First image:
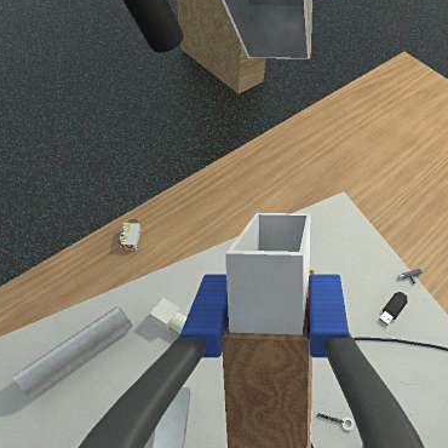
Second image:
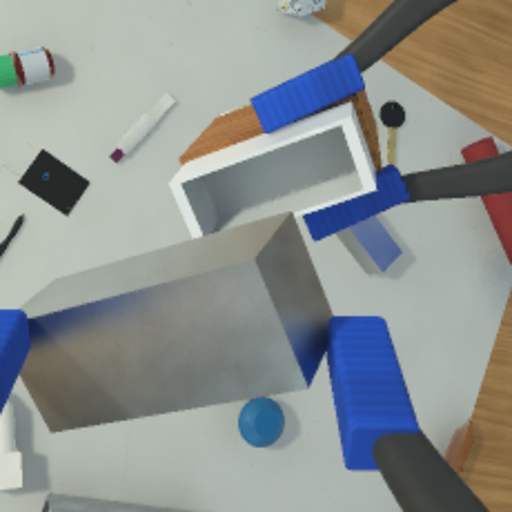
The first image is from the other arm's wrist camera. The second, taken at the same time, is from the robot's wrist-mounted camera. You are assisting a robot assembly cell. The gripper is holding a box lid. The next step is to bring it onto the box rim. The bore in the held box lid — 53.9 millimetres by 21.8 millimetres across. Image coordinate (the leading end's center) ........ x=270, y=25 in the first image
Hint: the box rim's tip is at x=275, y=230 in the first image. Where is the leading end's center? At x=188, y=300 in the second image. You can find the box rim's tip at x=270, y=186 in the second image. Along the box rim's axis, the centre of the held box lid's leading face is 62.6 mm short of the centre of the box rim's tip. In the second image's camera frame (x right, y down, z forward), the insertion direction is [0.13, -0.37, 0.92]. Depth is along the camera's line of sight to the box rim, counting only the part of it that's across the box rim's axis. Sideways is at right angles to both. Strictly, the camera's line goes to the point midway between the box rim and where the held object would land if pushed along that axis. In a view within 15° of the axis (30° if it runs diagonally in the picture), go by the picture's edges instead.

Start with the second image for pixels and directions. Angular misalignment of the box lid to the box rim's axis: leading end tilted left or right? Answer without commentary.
right

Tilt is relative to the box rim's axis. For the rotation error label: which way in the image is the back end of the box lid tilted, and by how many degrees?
Left, 8.8°
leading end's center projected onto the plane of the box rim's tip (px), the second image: x=234, y=208

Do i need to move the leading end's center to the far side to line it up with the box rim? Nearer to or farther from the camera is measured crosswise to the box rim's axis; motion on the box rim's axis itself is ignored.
no

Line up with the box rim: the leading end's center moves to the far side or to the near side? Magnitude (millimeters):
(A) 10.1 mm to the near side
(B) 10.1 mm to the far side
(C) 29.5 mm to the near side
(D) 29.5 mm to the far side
A
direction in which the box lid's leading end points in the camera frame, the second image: [0.32, -0.41, 0.85]

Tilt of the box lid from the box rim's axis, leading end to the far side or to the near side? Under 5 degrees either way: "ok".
near side

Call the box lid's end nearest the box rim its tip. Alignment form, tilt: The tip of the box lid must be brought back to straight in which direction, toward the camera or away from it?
The tip must be brought back 8.1° away from the camera.
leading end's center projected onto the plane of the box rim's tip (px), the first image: x=272, y=221
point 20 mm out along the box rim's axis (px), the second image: x=262, y=208
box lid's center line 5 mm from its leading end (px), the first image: x=270, y=8
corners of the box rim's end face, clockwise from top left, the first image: x=256, y=212, x=310, y=213, x=303, y=255, x=225, y=253
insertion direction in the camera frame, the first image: [-0.01, 0.95, 0.30]
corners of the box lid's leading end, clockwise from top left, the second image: x=55, y=278, x=292, y=209, x=337, y=325, x=104, y=373
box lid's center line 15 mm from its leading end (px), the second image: x=157, y=337

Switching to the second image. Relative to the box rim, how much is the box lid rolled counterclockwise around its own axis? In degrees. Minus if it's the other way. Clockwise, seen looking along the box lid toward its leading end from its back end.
0.6

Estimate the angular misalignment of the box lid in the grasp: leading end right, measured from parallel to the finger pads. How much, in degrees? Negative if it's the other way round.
19.0

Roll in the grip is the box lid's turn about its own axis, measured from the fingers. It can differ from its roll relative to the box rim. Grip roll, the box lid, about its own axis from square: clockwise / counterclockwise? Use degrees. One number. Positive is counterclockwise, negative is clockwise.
24.8

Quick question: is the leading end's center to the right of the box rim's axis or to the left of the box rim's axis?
left

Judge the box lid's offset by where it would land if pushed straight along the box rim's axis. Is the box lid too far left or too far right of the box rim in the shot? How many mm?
Left, 6.7 mm

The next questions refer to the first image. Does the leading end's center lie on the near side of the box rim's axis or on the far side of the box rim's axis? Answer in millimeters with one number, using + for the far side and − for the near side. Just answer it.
12.1

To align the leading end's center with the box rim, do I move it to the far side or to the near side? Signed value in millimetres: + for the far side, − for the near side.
-12.1

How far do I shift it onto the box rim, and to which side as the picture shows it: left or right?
1.0 mm to the right

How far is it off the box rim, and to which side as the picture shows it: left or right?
1.0 mm to the left
